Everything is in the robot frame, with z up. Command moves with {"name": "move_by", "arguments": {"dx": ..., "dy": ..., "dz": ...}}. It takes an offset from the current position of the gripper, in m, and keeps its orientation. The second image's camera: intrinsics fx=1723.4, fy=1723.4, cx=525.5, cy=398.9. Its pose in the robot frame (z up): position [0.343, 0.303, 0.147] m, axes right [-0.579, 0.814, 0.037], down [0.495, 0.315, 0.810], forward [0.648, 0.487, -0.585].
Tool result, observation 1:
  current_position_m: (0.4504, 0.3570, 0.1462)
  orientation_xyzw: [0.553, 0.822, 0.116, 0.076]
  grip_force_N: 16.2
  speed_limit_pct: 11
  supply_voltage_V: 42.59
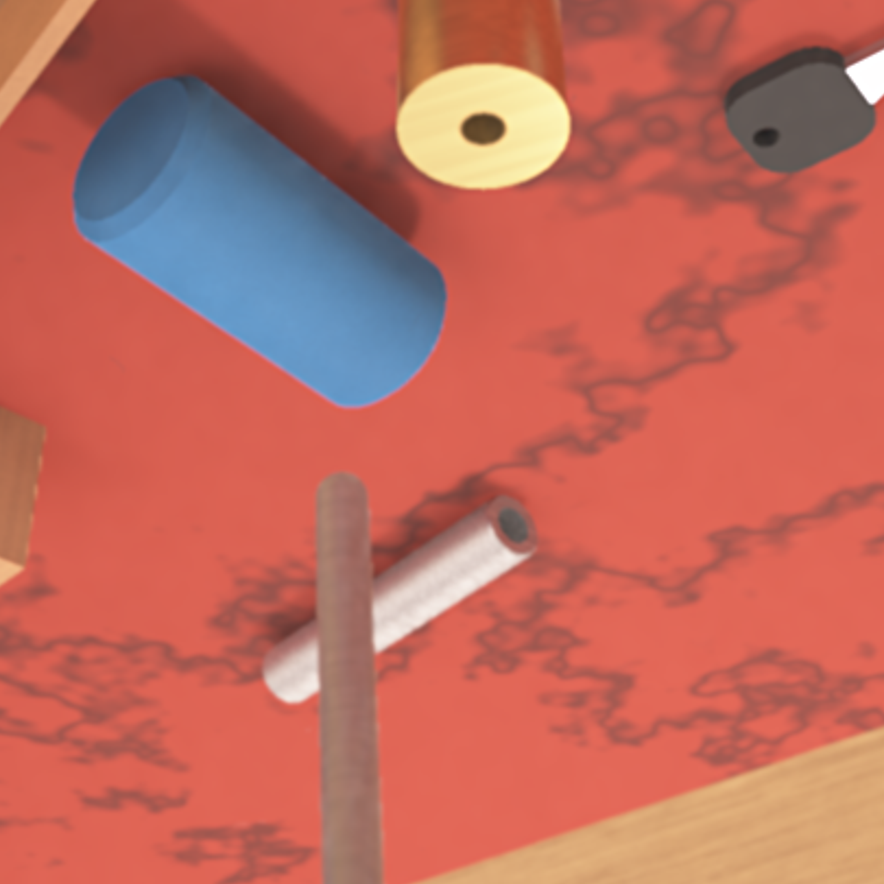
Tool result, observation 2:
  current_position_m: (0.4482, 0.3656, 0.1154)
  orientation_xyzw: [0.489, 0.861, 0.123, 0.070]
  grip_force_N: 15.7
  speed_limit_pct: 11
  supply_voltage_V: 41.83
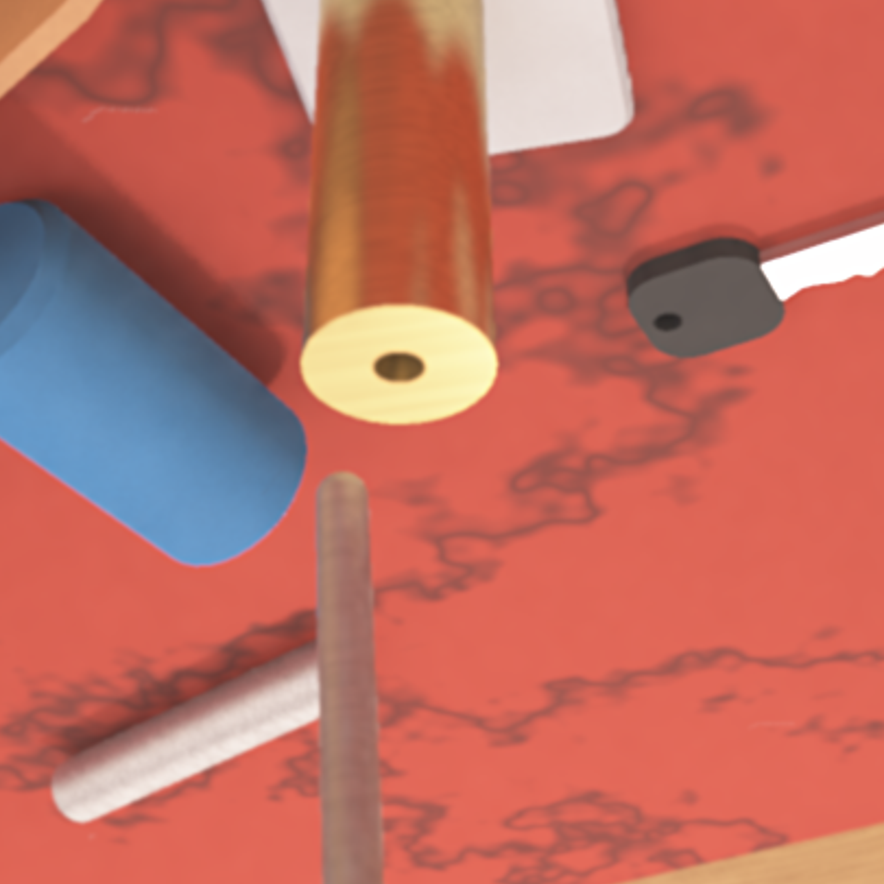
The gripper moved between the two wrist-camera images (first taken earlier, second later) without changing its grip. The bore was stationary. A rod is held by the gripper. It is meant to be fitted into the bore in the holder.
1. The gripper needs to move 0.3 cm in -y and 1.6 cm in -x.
{"name": "move_by", "arguments": {"dx": -0.0160, "dy": -0.0030, "dz": 0.0000}}
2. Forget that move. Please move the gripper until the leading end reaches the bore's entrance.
{"name": "move_by", "arguments": {"dx": -0.0052, "dy": 0.0025, "dz": -0.0095}}
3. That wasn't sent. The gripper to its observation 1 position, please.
{"name": "move_by", "arguments": {"dx": 0.0022, "dy": -0.0086, "dz": 0.0308}}
